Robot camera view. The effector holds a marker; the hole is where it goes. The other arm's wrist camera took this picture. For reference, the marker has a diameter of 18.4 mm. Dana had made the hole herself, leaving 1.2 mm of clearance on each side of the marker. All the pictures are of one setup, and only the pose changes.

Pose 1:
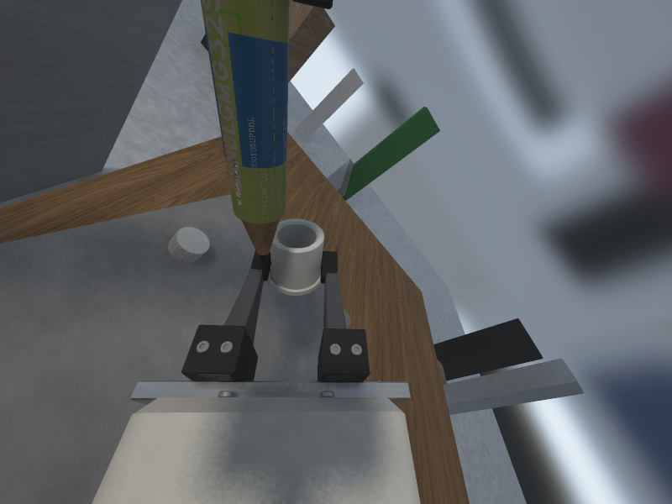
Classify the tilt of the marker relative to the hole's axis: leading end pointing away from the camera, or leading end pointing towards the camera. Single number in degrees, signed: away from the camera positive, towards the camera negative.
1

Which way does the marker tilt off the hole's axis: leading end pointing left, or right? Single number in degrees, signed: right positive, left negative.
-2

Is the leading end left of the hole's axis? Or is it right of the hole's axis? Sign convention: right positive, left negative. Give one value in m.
-0.0162

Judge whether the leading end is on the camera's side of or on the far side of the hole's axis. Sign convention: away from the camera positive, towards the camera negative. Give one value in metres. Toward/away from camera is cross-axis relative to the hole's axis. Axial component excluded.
-0.0217
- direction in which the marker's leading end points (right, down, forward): [-0.16, 0.73, 0.66]

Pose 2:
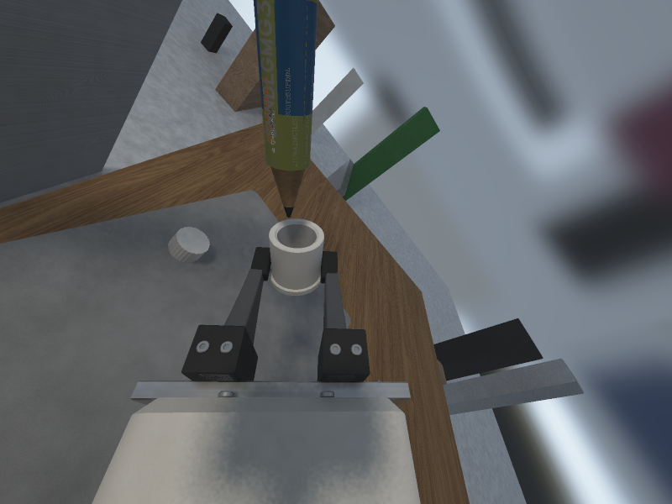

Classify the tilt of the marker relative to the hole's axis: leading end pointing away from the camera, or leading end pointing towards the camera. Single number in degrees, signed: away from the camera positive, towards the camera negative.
0

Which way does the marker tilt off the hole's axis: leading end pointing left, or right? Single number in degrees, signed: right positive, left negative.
0

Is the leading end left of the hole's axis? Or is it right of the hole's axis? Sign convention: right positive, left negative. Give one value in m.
-0.0042

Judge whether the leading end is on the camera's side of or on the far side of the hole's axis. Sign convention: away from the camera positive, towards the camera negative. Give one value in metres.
0.0012
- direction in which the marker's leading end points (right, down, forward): [-0.12, 0.74, 0.66]

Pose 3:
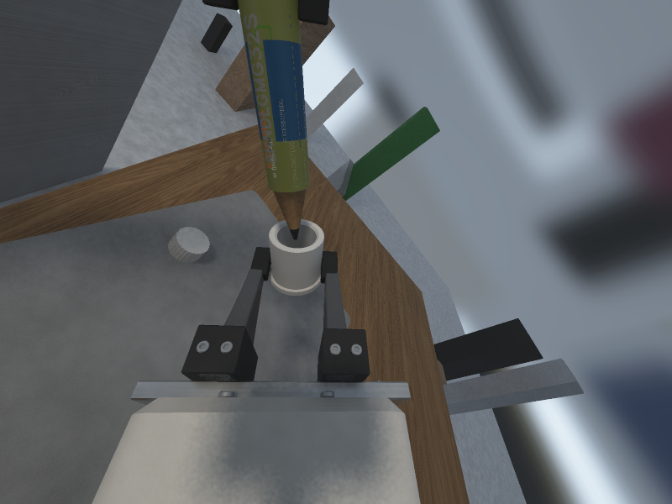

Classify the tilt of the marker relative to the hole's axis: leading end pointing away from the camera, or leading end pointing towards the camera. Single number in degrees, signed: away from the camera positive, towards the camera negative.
-9

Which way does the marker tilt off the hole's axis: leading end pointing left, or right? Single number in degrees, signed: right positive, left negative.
6

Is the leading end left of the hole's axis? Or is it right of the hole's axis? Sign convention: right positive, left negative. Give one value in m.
-0.0008

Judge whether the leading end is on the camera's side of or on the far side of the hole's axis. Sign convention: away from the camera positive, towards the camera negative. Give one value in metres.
-0.0048
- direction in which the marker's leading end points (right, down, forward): [0.00, 0.83, 0.56]
